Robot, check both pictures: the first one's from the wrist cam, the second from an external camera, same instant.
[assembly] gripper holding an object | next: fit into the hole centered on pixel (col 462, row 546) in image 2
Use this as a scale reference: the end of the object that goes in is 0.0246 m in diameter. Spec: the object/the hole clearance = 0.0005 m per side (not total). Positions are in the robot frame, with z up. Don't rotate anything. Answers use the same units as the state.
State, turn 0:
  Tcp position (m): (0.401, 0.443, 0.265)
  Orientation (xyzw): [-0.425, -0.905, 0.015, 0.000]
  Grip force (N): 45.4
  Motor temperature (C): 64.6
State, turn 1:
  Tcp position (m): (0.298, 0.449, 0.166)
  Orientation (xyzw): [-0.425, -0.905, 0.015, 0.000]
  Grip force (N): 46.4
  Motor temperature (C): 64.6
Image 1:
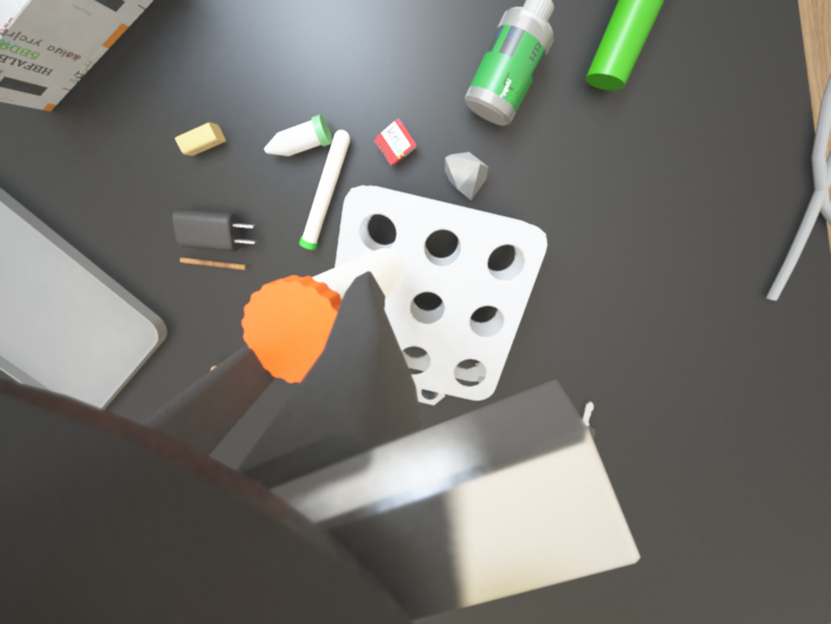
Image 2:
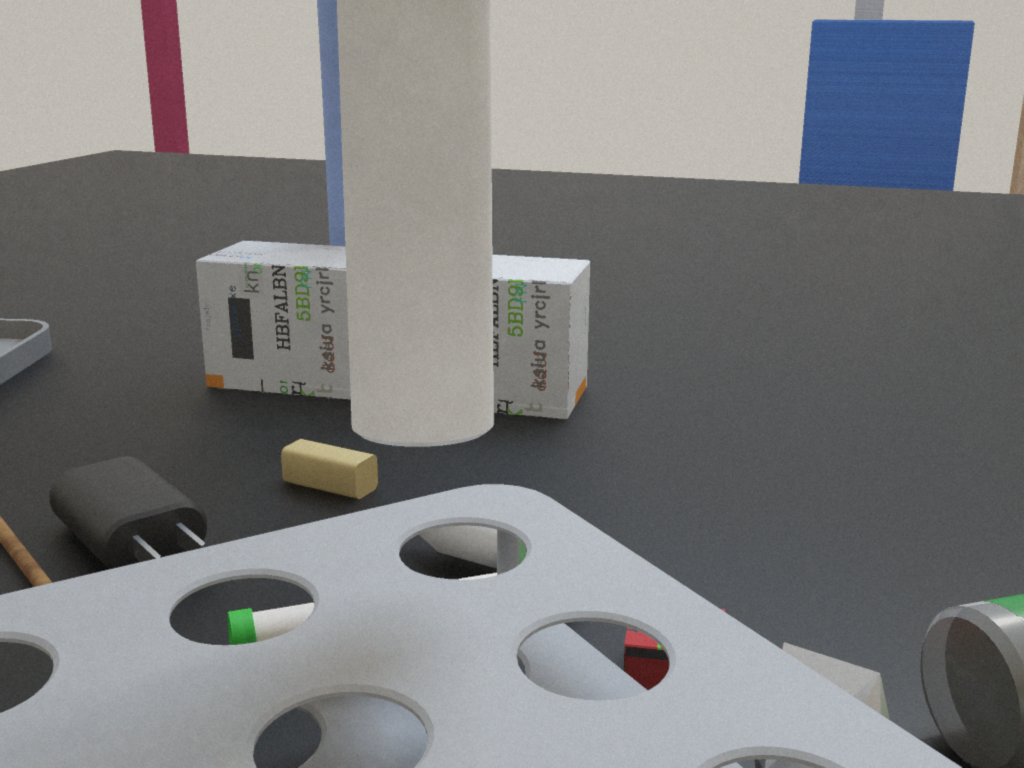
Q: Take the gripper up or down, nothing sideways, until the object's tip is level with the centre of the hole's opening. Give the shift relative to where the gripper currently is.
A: (0.000, 0.000, -0.032)
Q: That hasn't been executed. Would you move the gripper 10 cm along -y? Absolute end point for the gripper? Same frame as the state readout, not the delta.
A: (0.298, 0.349, 0.166)
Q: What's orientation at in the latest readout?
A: [-0.425, -0.905, 0.015, 0.000]
